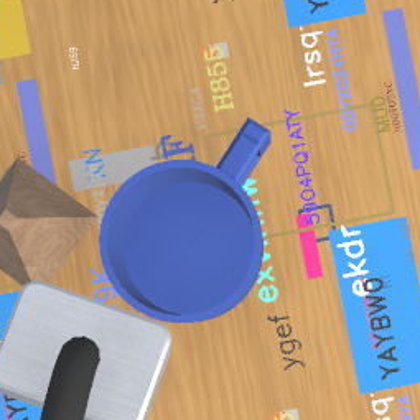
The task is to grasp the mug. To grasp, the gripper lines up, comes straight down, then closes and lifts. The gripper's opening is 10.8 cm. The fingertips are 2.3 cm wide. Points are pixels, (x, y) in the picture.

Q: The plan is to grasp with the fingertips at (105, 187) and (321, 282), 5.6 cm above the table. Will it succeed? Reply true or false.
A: true
